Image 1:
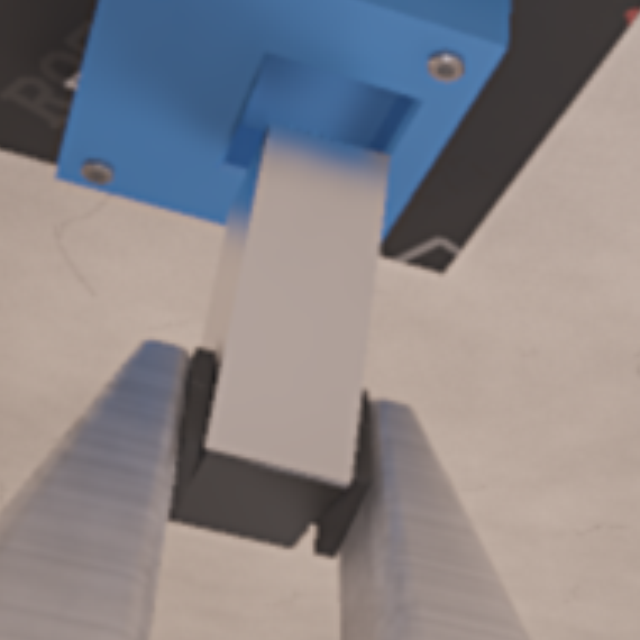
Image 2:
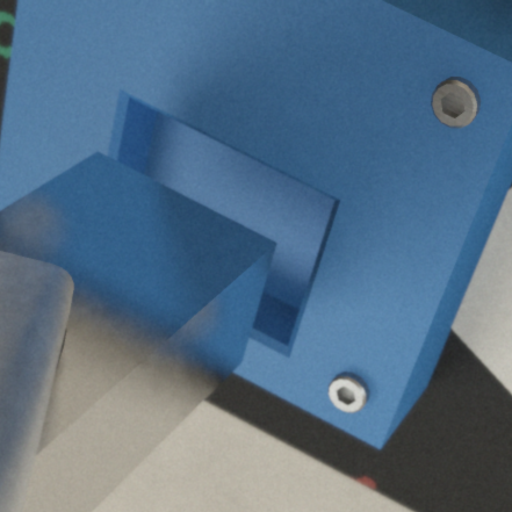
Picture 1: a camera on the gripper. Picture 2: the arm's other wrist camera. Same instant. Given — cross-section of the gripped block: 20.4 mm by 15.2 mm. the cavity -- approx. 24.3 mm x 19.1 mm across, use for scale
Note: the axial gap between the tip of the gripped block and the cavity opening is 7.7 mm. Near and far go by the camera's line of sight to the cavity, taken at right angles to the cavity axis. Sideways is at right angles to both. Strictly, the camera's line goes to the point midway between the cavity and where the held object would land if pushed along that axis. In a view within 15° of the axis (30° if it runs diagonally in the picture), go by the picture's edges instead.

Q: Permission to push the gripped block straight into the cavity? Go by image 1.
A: Yes. It's lined up and straight, so slide it straight in.
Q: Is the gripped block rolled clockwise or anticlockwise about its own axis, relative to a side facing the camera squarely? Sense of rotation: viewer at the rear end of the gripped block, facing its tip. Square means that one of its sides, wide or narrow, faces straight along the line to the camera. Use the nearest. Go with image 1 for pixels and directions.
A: clockwise
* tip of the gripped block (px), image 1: [307, 182]
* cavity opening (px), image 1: [314, 136]
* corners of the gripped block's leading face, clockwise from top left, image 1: [270, 118], [390, 153], [339, 239], [229, 208]
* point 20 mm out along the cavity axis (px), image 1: [292, 265]
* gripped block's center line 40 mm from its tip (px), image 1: [256, 481]
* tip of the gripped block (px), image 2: [173, 258]
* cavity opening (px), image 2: [207, 228]
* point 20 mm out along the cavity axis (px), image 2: [105, 308]
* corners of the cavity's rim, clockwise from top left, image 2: [125, 99], [331, 203], [284, 349], [96, 251]
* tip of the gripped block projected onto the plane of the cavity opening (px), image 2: [209, 229]
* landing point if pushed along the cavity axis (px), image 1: [315, 134]
